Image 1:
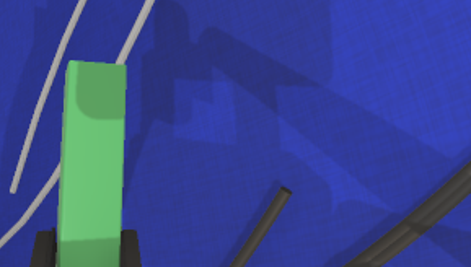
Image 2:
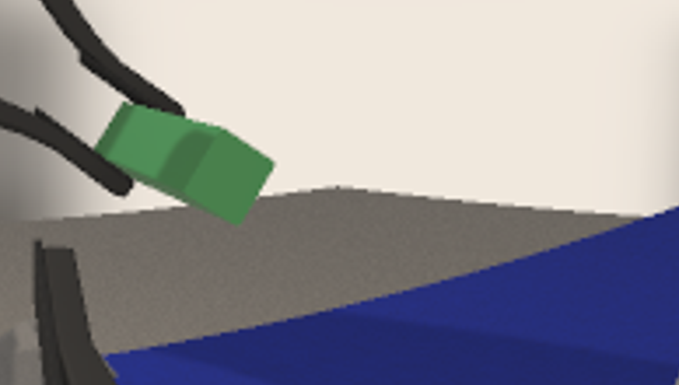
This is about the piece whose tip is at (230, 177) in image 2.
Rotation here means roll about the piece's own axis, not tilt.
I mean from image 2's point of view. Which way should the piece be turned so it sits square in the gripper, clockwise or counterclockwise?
clockwise
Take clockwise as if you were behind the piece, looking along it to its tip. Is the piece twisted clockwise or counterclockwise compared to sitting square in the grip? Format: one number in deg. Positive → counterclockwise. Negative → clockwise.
-8
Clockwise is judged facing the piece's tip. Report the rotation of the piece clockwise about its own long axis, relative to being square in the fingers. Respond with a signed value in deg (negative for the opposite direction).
-8
